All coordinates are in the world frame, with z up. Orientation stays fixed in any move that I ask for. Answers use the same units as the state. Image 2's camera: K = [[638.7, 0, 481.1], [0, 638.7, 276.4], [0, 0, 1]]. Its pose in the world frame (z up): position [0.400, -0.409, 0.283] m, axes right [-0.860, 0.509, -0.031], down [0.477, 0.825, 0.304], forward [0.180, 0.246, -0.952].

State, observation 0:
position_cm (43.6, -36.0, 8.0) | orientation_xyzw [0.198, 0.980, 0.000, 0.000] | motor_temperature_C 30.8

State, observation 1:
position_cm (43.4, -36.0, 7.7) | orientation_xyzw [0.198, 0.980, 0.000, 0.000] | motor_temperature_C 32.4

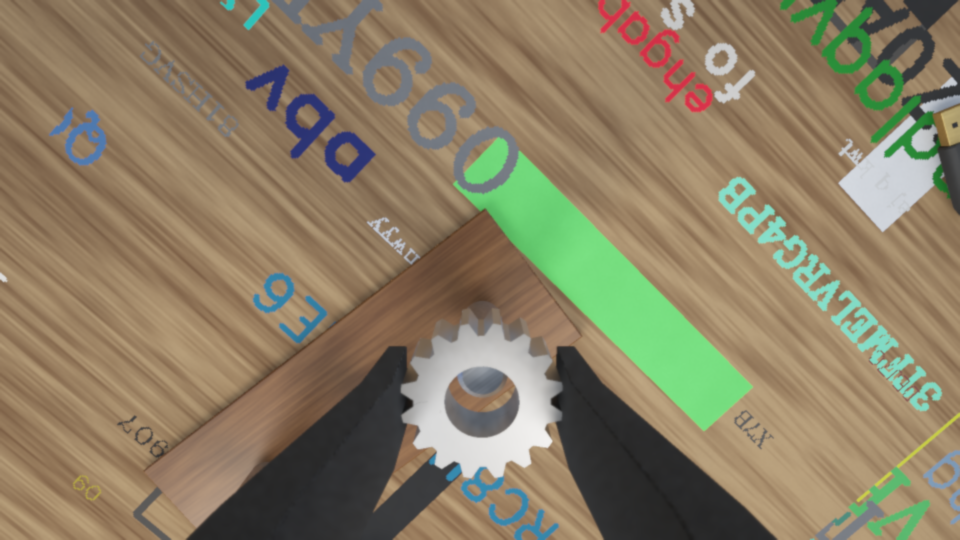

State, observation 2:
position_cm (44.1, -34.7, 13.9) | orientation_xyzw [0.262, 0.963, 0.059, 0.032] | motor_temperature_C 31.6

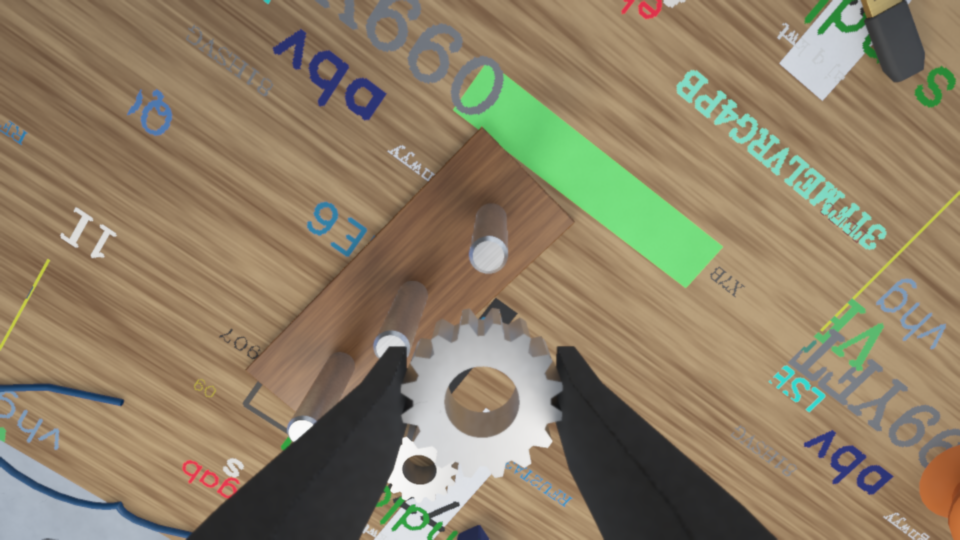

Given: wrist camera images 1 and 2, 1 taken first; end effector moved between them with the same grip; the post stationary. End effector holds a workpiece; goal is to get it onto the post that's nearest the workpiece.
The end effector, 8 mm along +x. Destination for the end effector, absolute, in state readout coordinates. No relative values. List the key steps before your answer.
Now at (44.1, -34.7, 13.9)
Move by (0.8, 0.0, 0.0)
x: 44.1 + 0.8 = 44.9
y: -34.7 + 0.0 = -34.7
z: 13.9 + 0.0 = 13.9
Answer: (44.9, -34.7, 13.9)
